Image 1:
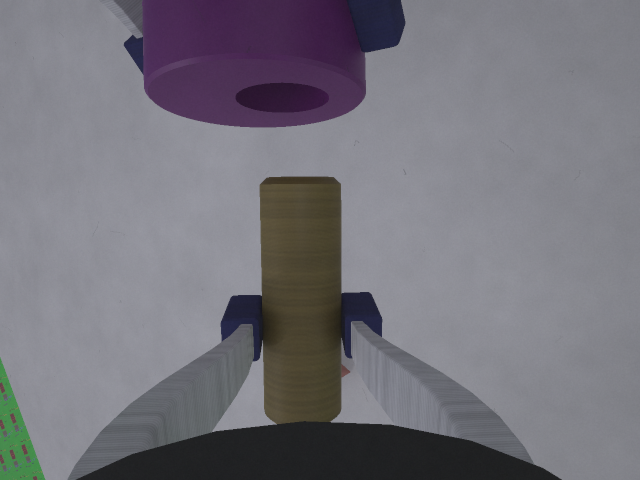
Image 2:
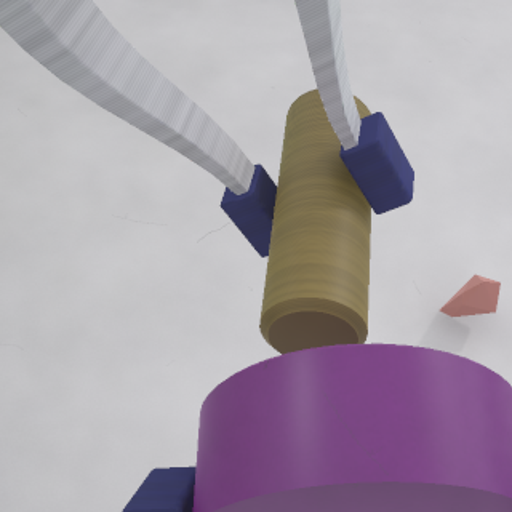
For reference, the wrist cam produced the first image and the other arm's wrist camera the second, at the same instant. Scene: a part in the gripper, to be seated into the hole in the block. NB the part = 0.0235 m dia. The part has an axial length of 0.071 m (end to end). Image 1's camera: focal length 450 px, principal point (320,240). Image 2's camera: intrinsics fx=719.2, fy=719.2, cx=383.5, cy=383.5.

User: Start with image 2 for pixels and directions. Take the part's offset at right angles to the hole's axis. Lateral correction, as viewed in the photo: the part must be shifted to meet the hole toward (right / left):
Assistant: Right

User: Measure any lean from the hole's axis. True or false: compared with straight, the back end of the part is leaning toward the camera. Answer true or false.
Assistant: false

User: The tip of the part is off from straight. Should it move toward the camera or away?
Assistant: away

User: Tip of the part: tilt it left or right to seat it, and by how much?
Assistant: Right by 4°

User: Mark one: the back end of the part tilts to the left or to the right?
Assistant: right

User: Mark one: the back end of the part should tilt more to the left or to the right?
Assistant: left

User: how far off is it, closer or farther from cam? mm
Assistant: farther, 4.4 mm

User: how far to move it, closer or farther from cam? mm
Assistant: closer, 4.4 mm
